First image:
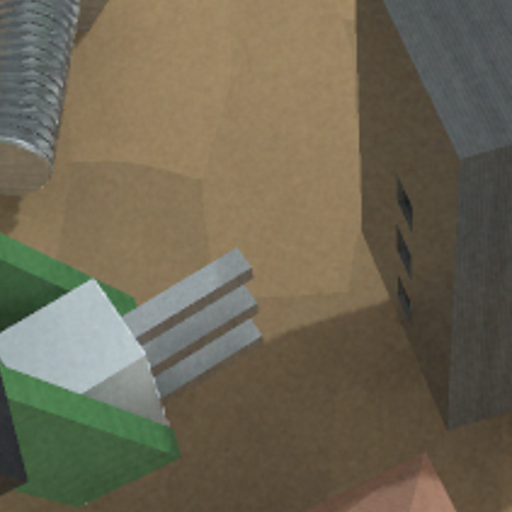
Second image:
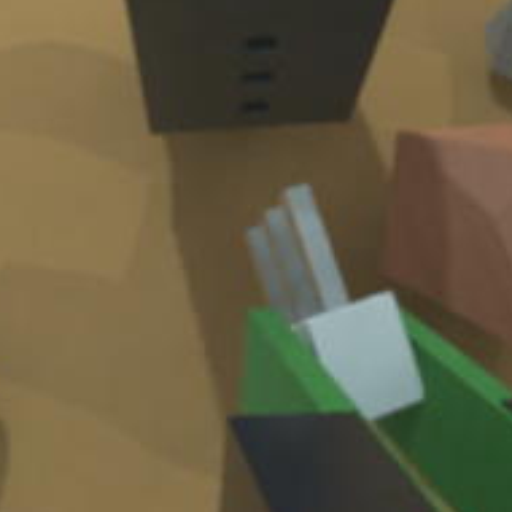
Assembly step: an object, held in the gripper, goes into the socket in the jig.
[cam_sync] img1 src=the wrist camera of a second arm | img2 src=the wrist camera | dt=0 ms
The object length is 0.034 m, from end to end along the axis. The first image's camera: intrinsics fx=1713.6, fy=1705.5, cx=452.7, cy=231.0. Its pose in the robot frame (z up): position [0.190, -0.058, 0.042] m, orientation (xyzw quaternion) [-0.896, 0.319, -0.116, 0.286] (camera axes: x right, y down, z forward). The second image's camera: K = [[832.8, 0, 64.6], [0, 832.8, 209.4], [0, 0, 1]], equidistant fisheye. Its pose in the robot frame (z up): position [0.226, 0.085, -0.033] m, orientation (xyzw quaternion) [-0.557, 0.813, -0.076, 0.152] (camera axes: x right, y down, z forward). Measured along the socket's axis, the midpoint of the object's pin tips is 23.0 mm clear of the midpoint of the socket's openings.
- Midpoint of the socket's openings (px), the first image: (404, 253)
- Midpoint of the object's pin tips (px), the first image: (251, 298)
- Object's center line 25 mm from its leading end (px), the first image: (96, 393)
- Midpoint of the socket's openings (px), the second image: (258, 80)
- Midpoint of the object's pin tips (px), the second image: (272, 211)
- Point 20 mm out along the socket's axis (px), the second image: (270, 193)
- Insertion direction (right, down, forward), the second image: [-0.02, -0.95, 0.30]
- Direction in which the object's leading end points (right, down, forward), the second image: [-0.28, -0.93, 0.24]
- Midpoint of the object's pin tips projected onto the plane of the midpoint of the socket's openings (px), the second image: (258, 80)
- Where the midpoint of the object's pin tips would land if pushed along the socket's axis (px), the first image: (404, 253)
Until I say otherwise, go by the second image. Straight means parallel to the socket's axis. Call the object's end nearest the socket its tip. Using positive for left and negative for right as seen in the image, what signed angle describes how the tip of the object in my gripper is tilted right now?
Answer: 14°
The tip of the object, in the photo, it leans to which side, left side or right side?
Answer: left
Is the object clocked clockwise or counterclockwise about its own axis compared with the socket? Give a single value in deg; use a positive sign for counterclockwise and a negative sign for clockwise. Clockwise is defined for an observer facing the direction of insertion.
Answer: -9
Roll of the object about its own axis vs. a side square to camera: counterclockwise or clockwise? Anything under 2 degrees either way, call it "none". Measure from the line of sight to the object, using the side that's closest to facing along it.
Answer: Clockwise
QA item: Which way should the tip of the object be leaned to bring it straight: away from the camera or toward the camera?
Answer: The tip should be leaned 7° away from the camera.
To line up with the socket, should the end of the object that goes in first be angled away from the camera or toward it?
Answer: away
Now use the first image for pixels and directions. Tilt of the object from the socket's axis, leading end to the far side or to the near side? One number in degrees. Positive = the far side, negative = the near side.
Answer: +4
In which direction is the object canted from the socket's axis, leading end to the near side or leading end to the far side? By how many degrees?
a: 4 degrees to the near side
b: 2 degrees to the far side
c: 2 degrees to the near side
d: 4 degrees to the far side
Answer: d
